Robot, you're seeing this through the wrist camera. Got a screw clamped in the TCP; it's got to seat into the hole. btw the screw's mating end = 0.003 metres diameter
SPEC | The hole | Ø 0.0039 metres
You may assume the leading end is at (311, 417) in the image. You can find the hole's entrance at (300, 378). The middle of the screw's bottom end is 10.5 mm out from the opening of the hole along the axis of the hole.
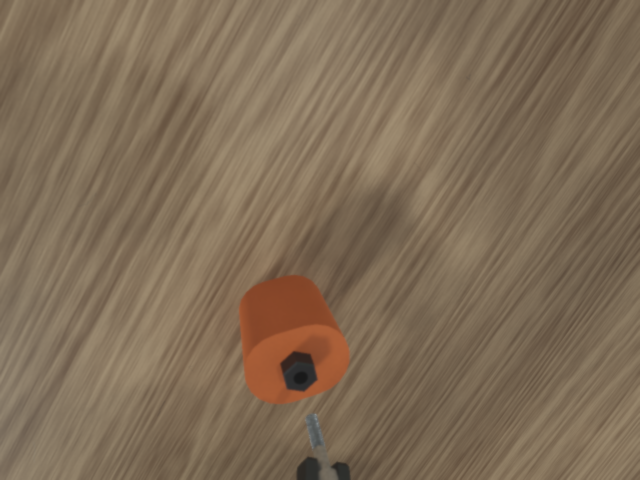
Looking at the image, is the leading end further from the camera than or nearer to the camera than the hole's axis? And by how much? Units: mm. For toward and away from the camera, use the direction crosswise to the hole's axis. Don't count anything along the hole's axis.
3.6 mm further
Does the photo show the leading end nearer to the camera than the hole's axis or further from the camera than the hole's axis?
Further
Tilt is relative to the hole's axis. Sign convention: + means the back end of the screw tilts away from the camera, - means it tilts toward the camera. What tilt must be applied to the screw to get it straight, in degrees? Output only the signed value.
-9
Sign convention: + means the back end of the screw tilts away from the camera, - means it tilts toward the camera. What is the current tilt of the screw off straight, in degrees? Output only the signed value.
+9
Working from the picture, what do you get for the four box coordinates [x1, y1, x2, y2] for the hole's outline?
[293, 371, 308, 384]
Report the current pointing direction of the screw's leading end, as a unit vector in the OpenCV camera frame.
[-0.22, -0.45, 0.87]
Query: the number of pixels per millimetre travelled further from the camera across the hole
3.2
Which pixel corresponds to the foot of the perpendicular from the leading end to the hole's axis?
(308, 405)
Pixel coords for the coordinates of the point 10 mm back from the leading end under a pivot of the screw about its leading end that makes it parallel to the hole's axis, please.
(320, 449)
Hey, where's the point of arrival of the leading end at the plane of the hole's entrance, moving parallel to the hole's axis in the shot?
(303, 389)
